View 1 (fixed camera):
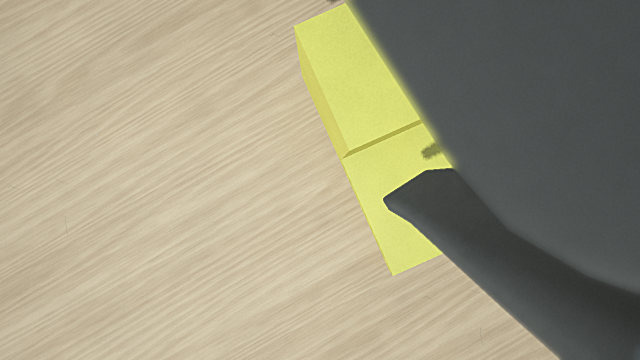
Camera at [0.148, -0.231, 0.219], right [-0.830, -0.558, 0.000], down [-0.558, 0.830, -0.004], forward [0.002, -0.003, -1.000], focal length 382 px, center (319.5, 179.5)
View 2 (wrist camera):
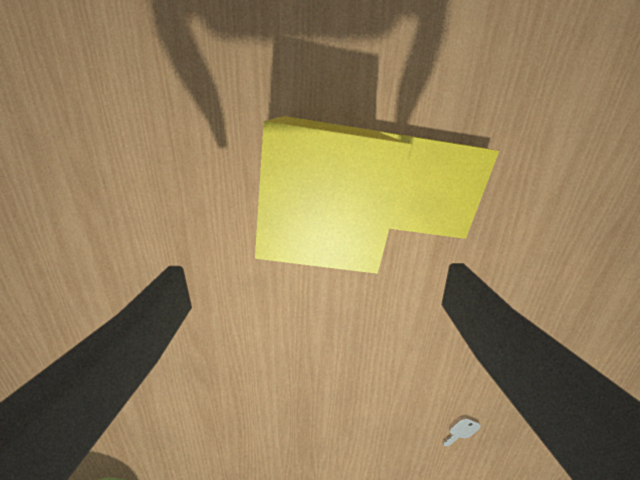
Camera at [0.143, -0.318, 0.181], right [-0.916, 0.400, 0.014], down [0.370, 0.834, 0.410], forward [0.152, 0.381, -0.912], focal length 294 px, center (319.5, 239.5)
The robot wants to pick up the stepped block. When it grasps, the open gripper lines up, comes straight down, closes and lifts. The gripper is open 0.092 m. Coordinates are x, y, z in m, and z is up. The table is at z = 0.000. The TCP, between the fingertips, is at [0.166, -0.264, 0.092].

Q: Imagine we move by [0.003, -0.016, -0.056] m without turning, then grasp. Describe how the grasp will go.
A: It's held firmly, and lifts cleanly.

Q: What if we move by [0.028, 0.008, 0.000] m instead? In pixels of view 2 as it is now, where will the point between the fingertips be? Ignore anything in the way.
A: [259, 329]

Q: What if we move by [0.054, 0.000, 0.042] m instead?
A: [123, 451]
